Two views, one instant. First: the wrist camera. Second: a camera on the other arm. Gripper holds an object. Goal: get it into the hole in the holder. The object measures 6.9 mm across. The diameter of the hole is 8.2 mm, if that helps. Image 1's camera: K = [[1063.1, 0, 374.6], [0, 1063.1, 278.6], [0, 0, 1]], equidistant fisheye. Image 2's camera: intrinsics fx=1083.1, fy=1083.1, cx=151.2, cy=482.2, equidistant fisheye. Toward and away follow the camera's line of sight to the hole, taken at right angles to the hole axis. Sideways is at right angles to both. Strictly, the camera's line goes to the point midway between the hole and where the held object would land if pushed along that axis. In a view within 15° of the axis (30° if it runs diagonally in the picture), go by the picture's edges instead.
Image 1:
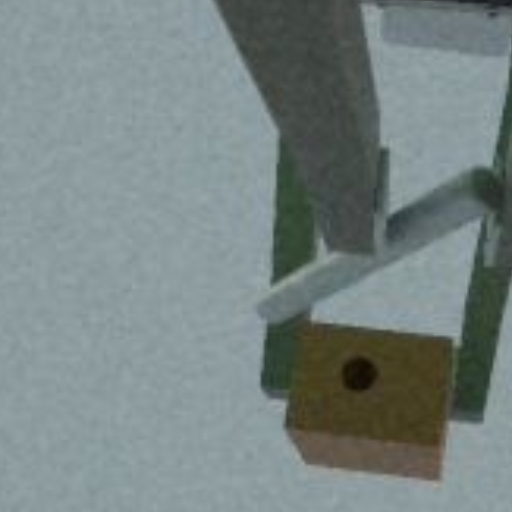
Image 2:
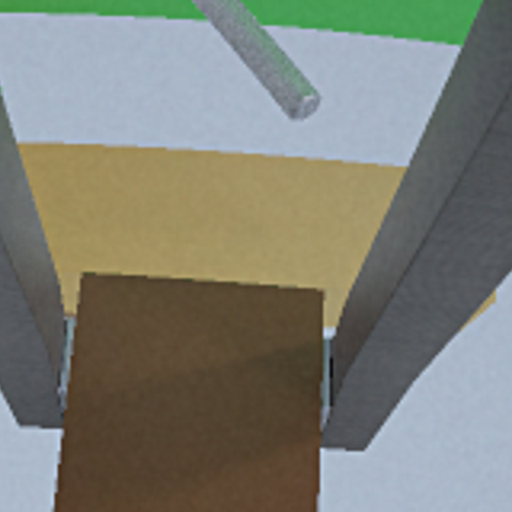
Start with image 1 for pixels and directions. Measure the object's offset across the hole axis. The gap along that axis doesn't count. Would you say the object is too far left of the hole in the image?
Yes
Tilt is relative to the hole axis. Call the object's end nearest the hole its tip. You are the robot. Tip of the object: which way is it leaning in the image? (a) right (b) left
b
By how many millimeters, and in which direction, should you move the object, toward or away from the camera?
5.5 mm toward the camera
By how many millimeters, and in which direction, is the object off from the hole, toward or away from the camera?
5.5 mm away from the camera
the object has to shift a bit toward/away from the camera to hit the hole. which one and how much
toward, 5.5 mm
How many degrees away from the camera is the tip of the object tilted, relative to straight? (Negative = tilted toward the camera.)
16°
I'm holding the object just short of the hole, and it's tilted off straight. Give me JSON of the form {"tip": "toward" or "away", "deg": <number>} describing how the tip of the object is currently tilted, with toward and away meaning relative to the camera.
{"tip": "away", "deg": 16}
